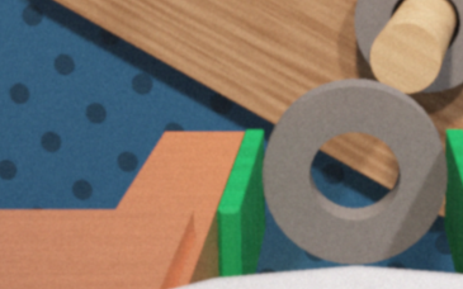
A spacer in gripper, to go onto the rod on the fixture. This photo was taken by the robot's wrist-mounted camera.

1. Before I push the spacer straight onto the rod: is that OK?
No. Tilt the spacer's back end 8 deg left, pivoting on its leading end. Shift the spacer 6 mm right and 13 mm up in the image. Then push it straight on.

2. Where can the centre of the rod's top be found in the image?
(405, 58)

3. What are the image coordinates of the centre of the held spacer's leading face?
(354, 165)

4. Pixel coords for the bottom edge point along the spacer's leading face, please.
(354, 251)

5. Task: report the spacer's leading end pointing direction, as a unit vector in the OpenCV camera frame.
[0.00, -0.17, 0.98]

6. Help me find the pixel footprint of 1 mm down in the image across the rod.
7.1

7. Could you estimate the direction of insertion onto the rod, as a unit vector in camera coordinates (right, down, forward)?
[0.14, -0.16, 0.98]

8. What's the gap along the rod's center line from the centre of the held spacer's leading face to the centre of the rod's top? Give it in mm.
Can't tell exactly from nearly end-on: roughly 7 to 23 mm. A side view would help.

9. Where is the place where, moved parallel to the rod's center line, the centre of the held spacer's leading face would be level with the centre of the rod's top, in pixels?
(363, 148)

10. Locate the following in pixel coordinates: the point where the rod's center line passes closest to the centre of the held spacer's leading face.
(398, 70)
